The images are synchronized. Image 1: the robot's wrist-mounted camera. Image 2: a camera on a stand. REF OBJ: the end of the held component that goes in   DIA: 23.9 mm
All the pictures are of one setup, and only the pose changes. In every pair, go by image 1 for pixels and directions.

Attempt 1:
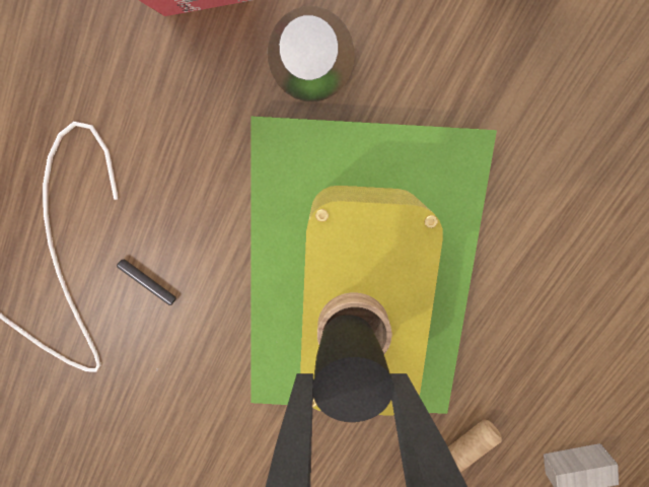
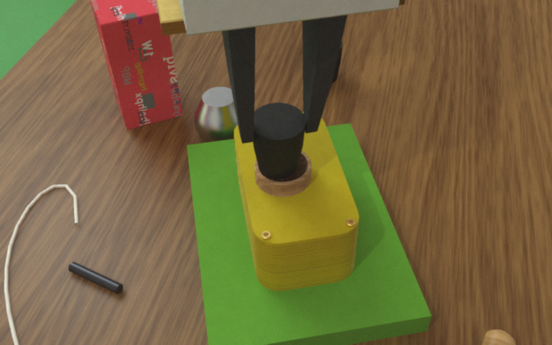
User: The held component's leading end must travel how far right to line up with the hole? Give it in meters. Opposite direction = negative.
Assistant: 0.0025

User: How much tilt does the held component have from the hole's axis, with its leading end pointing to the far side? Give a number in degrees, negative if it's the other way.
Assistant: -3.7
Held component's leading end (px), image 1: (347, 337)
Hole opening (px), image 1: (354, 336)
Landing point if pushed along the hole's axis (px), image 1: (347, 336)

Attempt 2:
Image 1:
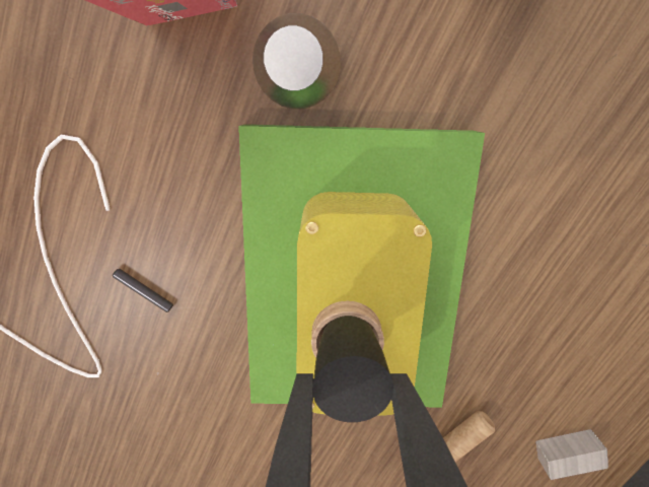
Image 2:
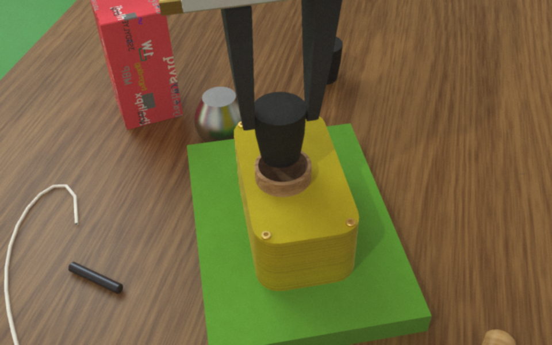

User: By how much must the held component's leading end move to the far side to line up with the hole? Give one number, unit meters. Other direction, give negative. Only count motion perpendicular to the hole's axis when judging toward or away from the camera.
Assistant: 0.0045

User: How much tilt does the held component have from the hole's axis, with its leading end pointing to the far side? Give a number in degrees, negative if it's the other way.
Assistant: 0.0
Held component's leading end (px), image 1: (347, 338)
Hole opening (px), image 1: (347, 344)
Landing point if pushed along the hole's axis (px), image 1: (347, 334)

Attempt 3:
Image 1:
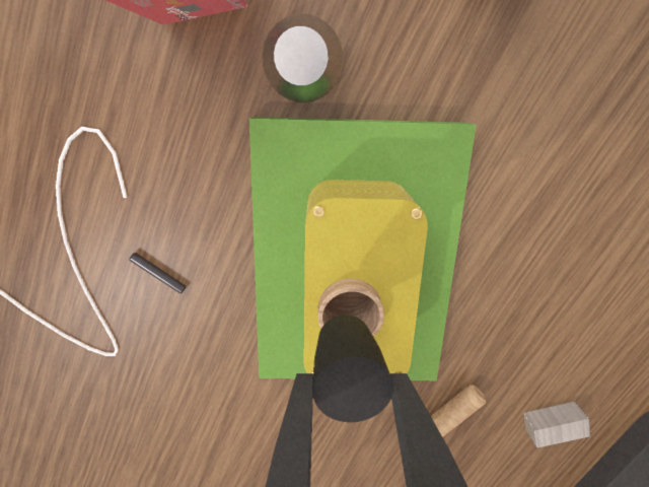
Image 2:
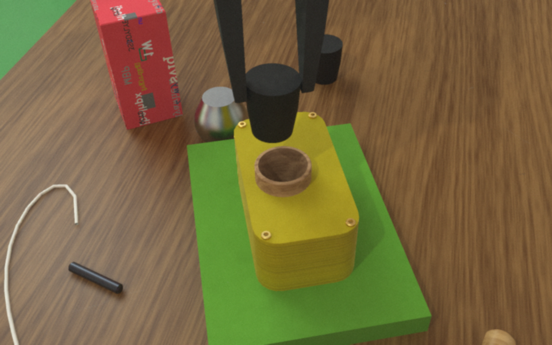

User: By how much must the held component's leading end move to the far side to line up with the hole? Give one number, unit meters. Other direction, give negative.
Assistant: 0.0040

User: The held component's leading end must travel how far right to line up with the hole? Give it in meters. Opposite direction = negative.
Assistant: 0.0037
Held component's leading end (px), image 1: (344, 337)
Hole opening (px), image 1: (351, 317)
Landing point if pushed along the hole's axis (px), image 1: (341, 310)
